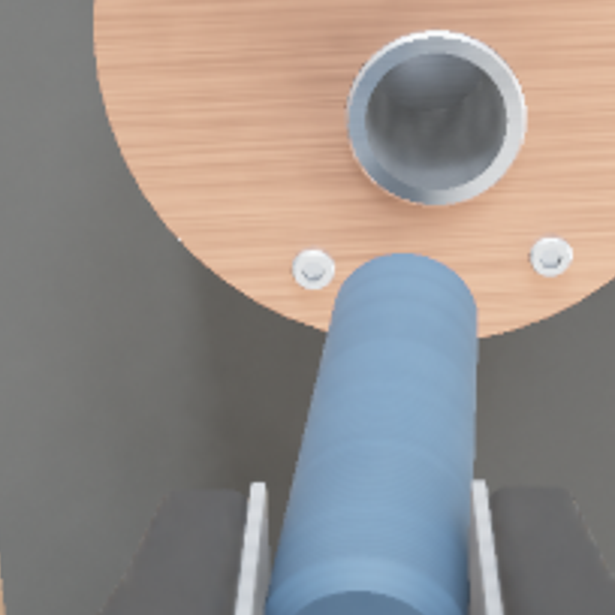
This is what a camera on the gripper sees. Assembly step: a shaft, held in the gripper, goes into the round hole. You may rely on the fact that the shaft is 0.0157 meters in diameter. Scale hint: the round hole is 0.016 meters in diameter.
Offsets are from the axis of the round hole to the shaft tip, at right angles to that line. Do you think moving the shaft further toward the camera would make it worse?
No
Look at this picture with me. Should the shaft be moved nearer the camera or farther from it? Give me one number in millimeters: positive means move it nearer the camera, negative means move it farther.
+15.4 mm
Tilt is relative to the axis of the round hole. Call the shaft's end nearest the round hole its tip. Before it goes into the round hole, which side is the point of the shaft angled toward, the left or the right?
It's angled toward the right.
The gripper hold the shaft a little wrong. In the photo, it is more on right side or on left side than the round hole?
Left side
